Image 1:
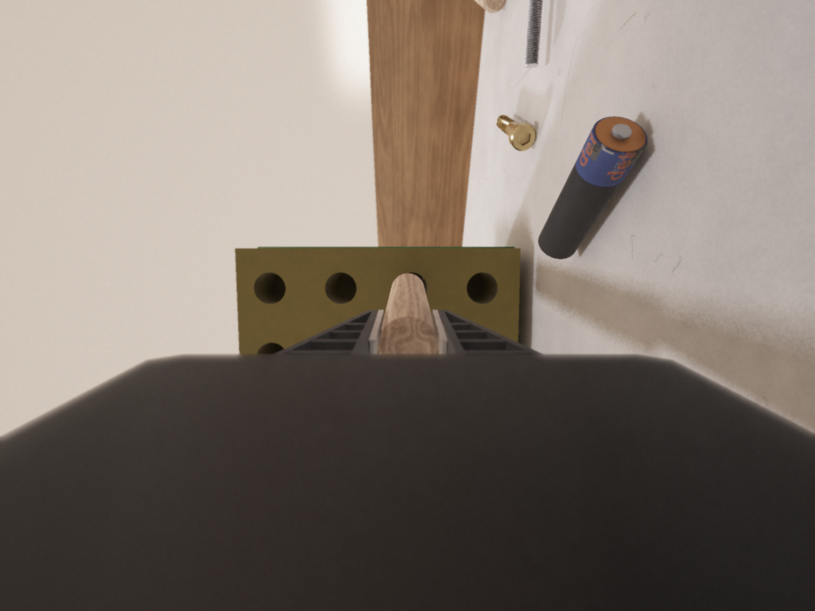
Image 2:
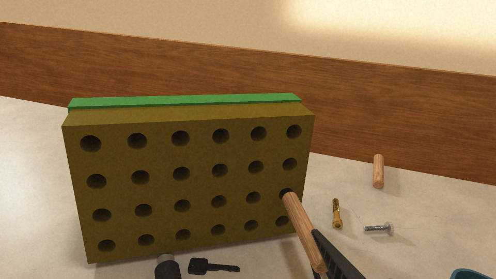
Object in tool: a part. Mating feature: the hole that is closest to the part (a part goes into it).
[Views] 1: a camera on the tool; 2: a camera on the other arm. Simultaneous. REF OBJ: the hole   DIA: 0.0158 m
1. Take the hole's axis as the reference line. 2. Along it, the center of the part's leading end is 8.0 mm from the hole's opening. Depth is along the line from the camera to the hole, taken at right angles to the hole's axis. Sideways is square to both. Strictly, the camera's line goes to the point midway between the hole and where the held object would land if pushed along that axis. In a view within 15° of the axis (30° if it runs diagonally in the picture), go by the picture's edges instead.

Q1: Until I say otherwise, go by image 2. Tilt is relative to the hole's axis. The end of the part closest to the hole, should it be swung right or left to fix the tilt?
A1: It should be swung left.
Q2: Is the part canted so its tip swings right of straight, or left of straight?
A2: Right
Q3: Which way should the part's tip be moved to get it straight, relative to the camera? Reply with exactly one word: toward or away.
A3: toward
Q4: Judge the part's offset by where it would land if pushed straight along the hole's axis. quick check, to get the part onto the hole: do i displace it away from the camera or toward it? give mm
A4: away from the camera, 1.6 mm
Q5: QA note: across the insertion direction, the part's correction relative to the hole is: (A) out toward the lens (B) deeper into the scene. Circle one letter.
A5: B
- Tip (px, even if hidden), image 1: [407, 289]
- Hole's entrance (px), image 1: [411, 288]
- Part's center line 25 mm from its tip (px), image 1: [407, 298]
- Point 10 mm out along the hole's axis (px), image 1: [411, 289]
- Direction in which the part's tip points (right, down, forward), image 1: [0.00, -0.20, 0.98]
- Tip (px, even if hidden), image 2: [289, 197]
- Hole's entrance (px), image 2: [285, 194]
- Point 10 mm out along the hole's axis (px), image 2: [289, 199]
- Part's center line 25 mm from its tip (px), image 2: [296, 212]
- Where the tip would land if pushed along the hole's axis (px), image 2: [286, 192]
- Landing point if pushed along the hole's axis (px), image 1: [407, 288]
